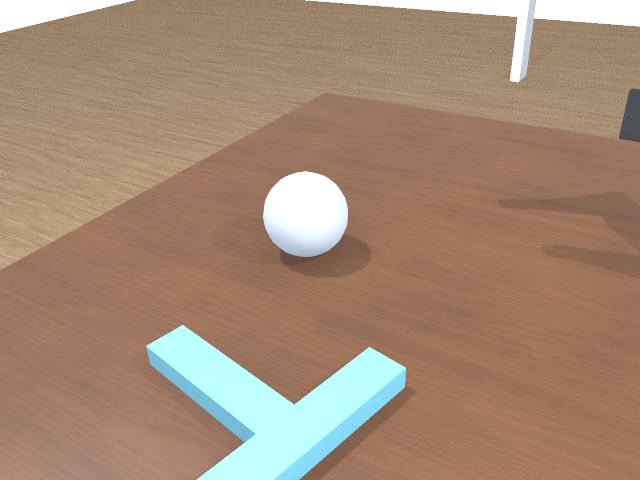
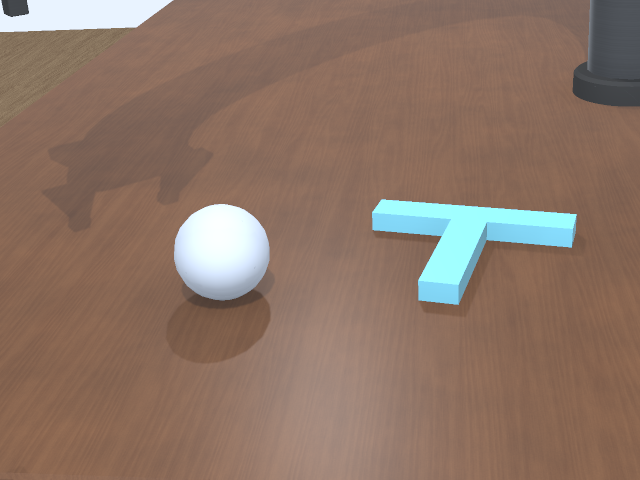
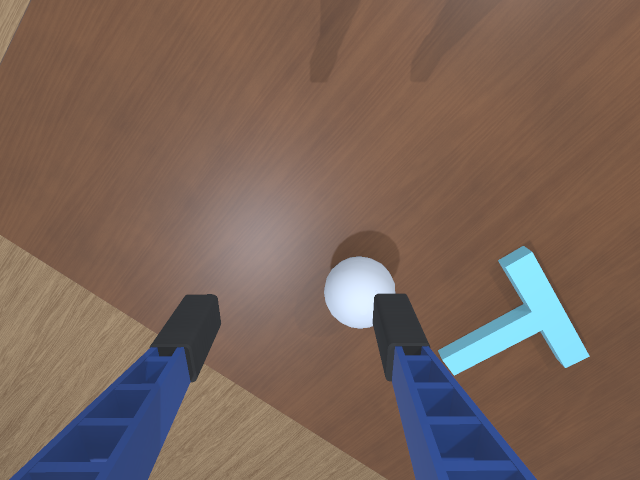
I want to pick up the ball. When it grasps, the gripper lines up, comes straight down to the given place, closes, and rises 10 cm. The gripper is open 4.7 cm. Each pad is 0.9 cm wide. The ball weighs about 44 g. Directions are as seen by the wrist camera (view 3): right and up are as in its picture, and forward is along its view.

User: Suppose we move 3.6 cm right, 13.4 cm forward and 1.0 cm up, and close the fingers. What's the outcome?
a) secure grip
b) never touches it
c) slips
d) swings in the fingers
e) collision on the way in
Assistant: c

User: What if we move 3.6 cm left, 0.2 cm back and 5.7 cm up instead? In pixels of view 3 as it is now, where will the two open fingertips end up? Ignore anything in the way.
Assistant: [99, 123] and [255, 122]

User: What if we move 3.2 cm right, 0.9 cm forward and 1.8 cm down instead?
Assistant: [323, 359] and [464, 358]

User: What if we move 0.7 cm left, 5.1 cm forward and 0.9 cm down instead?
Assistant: [237, 306] and [340, 305]

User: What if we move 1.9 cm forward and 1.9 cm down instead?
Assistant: [234, 352] and [364, 351]

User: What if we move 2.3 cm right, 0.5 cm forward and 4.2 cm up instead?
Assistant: [297, 175] and [443, 174]

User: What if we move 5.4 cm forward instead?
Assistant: [253, 286] and [355, 286]

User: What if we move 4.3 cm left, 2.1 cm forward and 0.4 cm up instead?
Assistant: [120, 286] and [247, 286]

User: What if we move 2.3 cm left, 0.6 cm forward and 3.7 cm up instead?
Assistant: [155, 193] and [300, 192]
